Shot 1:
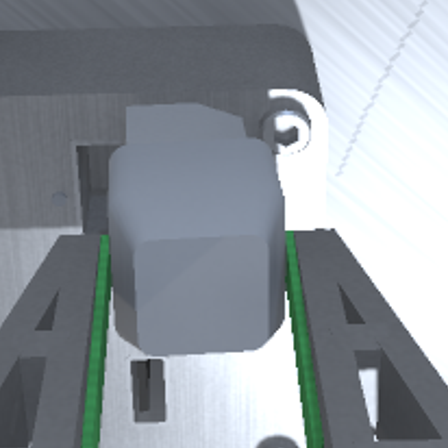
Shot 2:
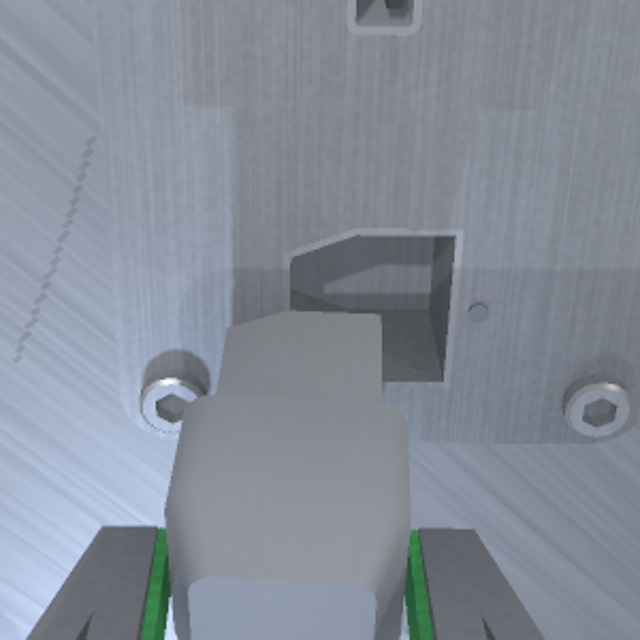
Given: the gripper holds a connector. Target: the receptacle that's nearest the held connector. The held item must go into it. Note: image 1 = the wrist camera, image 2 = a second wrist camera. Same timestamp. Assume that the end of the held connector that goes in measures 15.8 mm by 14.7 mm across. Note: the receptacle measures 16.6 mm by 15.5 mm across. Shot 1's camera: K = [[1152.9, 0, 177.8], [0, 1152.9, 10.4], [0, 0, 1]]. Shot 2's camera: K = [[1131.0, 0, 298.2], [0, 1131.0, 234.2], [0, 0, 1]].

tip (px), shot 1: (185, 158)
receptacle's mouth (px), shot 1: (138, 196)
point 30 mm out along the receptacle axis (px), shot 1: (130, 358)
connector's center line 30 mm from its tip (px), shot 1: (201, 291)
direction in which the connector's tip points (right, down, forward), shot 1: [-0.05, -0.34, 0.94]
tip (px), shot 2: (302, 373)
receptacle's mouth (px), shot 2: (369, 310)
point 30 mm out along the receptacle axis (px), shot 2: (392, 525)
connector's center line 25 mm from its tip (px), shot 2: (286, 577)
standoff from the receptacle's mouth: 1.1 mm
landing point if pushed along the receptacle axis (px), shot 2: (302, 366)
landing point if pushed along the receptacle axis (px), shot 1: (185, 153)

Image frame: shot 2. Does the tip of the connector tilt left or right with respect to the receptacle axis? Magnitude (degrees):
right, 3°

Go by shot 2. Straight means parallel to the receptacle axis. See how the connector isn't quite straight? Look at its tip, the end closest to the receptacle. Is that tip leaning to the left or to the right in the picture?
Right

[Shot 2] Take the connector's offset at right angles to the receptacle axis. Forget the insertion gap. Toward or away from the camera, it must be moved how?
Toward the camera

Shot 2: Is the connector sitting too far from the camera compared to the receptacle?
Yes

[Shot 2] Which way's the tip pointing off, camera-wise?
Toward the camera.

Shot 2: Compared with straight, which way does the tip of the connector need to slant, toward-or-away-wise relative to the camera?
Away from the camera
